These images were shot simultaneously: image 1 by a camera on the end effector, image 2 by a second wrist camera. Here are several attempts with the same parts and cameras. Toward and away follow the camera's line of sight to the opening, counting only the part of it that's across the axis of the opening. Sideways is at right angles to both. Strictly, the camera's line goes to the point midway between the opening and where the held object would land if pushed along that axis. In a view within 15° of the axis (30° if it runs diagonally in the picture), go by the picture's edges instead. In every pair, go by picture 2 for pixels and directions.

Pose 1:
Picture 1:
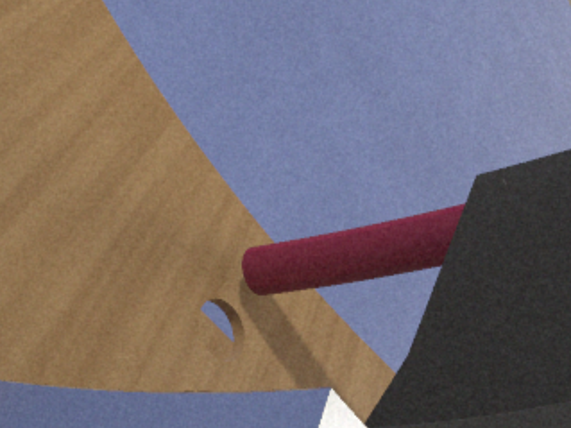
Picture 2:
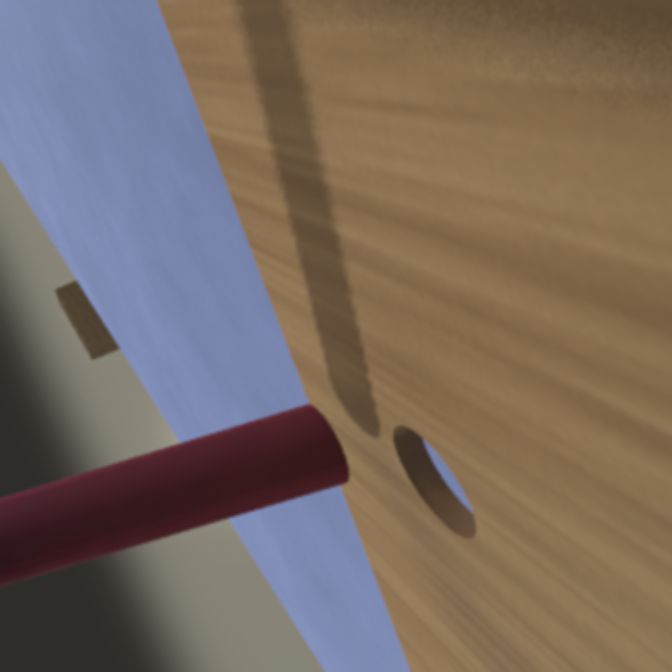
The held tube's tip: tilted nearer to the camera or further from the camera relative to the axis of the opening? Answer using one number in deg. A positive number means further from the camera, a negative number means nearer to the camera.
3
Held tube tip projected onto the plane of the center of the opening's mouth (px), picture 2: [360, 429]
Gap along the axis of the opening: 3.6 mm

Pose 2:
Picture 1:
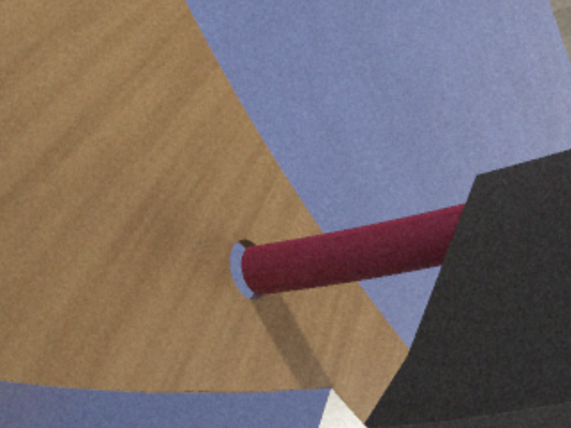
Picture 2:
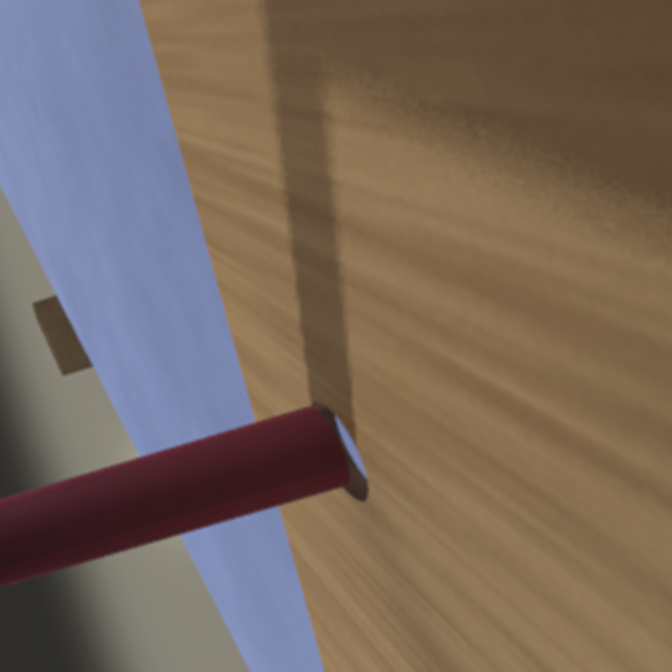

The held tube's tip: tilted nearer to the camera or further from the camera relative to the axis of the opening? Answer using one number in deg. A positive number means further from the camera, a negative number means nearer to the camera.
0
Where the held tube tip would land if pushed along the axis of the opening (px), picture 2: [334, 443]
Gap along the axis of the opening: 0.8 mm
